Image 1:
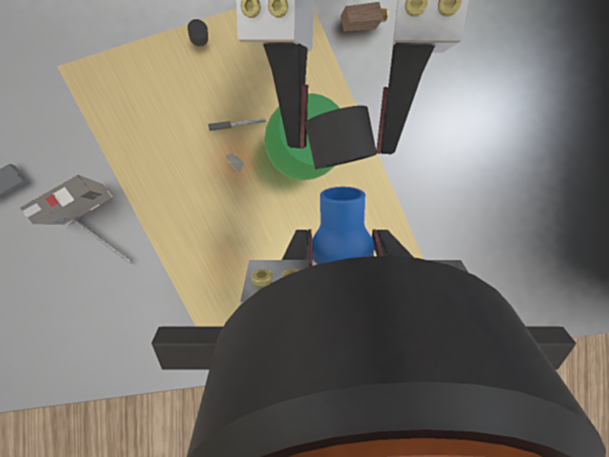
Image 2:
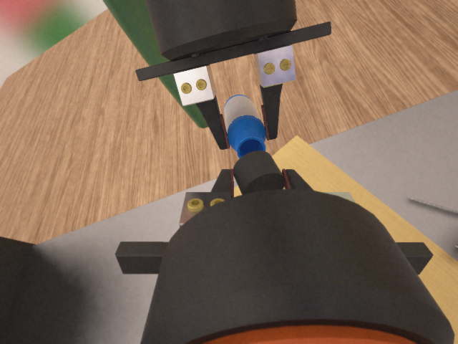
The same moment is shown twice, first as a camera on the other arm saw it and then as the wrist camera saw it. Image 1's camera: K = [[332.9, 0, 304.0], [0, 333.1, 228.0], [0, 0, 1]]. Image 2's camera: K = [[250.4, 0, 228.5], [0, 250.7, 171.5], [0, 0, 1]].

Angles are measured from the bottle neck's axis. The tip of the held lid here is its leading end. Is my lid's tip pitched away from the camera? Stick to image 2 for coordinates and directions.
No.
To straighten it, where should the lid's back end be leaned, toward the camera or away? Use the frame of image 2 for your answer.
It should be leaned toward the camera.
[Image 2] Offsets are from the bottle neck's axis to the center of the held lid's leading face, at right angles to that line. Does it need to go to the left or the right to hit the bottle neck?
right
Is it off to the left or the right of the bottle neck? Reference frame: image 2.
left
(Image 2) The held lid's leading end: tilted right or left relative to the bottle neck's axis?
left
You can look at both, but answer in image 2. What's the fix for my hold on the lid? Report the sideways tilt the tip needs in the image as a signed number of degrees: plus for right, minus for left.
9°
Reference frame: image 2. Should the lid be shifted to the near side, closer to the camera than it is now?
Yes
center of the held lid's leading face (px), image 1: [345, 162]
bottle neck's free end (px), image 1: [342, 193]
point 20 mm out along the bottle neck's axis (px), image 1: [342, 135]
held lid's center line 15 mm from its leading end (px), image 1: [336, 119]
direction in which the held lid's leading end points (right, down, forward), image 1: [0.22, 0.97, 0.12]
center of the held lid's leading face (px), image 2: [252, 166]
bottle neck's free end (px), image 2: [251, 150]
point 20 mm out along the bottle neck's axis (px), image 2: [256, 168]
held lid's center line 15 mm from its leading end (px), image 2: [263, 187]
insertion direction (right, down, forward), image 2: [-0.06, -0.51, 0.86]
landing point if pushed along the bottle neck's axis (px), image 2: [250, 157]
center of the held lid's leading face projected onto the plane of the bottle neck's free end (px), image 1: [345, 189]
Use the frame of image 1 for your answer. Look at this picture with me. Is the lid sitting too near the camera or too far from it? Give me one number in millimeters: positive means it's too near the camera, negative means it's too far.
-4.2 mm
